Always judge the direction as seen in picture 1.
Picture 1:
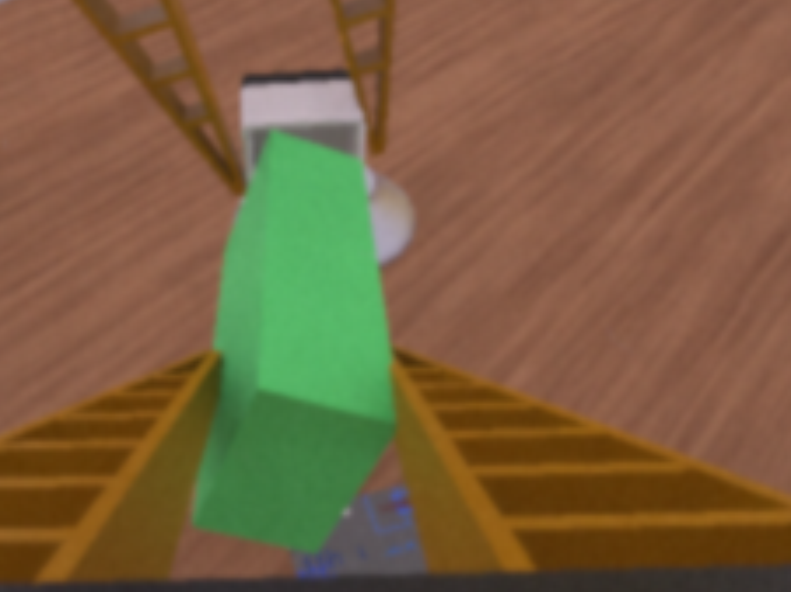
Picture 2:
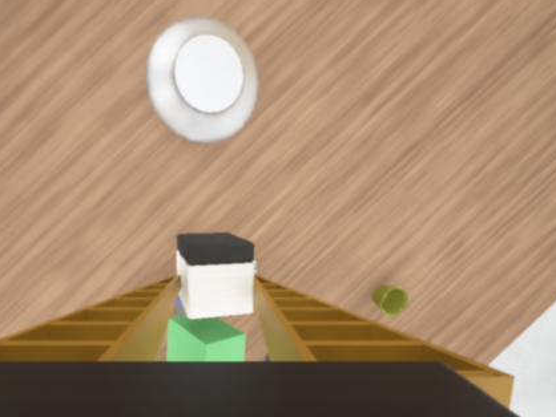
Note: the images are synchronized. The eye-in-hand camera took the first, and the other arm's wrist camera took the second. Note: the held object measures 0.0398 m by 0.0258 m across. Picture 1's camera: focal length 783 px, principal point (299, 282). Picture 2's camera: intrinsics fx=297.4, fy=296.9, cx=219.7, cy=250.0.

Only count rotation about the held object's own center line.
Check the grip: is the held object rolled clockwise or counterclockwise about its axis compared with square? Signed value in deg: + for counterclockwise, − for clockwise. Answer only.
-22

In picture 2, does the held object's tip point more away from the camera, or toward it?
Toward
